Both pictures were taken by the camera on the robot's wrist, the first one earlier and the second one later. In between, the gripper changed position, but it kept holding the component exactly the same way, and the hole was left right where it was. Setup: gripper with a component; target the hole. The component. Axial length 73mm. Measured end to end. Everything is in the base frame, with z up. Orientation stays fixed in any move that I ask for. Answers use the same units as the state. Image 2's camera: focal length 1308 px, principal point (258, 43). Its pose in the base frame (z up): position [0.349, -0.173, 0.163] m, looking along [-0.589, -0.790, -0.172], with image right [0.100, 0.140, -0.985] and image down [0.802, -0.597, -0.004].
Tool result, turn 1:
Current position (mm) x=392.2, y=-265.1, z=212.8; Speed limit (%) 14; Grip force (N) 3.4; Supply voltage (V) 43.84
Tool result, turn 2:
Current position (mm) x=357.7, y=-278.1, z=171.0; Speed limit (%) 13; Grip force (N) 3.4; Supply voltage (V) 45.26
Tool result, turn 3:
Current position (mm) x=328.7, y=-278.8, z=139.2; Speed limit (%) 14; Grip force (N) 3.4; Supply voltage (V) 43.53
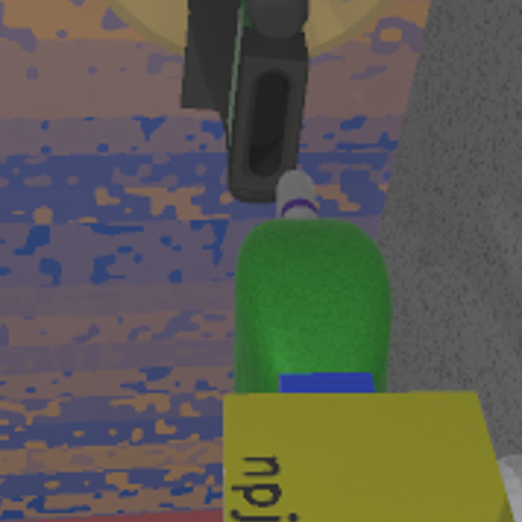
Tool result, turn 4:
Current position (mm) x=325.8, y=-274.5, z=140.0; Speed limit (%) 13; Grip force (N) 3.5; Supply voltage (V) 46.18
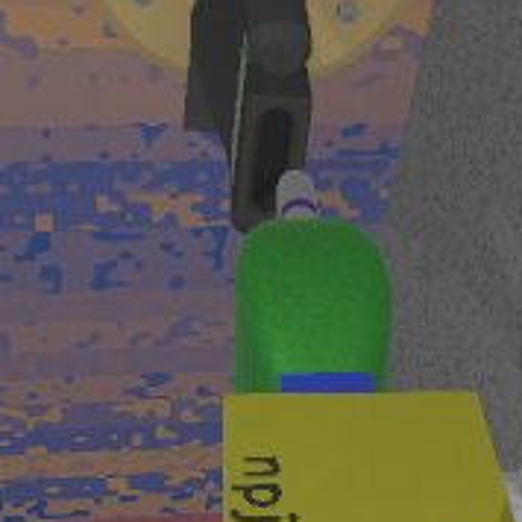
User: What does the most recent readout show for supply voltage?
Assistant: 46.18 V
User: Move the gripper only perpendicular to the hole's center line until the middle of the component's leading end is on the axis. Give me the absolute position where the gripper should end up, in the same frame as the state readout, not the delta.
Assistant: x=328.2, y=-278.4, z=141.0
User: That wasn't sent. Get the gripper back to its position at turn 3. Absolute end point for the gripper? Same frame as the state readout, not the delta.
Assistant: x=328.7, y=-278.8, z=139.2
